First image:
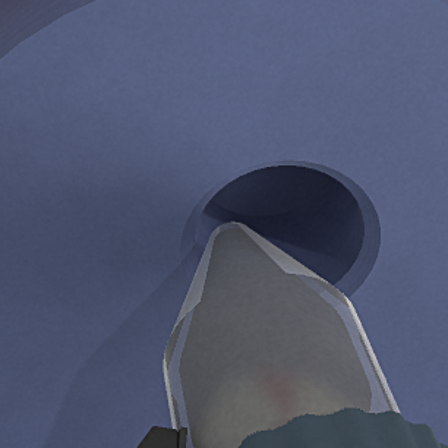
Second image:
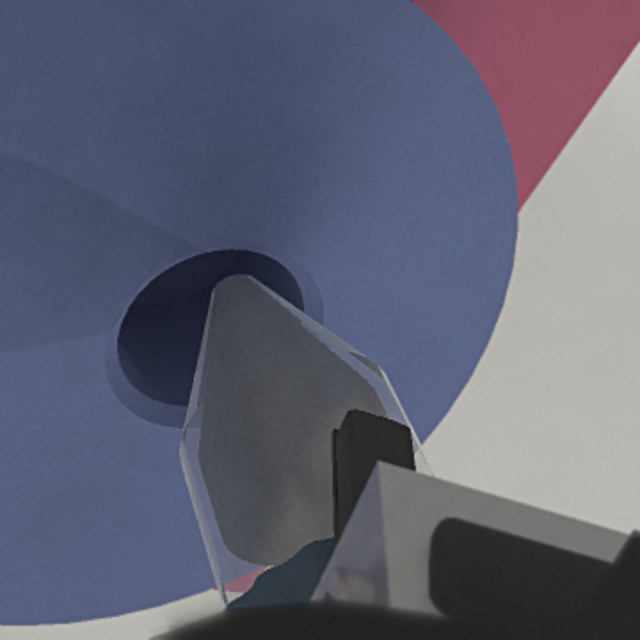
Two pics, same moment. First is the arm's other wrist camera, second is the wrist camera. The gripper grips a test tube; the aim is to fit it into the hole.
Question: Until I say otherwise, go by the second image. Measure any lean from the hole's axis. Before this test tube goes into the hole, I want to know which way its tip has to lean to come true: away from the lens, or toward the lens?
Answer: Away from the lens

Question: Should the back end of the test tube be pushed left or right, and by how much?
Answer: Right, 4.7°

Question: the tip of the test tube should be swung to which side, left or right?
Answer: left

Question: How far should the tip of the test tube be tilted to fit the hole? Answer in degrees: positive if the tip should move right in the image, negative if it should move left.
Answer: -4.7°

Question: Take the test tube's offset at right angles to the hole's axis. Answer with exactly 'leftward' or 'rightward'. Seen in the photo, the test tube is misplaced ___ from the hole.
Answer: rightward

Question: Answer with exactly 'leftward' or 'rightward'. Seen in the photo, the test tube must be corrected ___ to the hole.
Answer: leftward

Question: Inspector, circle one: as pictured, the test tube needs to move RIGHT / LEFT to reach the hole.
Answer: Left

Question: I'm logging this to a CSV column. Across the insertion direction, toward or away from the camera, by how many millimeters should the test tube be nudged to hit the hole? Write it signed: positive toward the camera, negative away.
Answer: -6.2

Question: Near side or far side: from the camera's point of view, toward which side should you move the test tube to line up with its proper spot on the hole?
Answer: Far side

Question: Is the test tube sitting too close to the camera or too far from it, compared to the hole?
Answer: Too close
